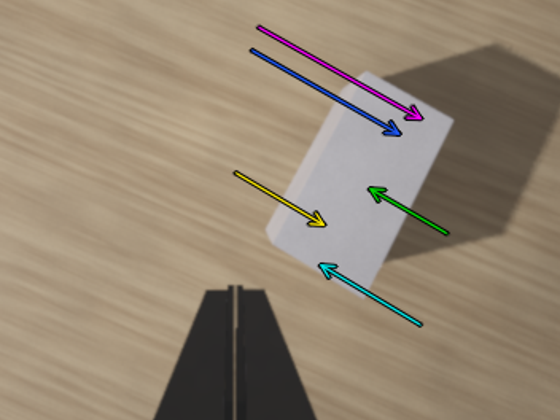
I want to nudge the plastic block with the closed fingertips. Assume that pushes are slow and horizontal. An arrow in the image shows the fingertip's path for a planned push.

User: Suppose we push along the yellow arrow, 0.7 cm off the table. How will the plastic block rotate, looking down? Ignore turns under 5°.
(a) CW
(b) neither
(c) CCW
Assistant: c
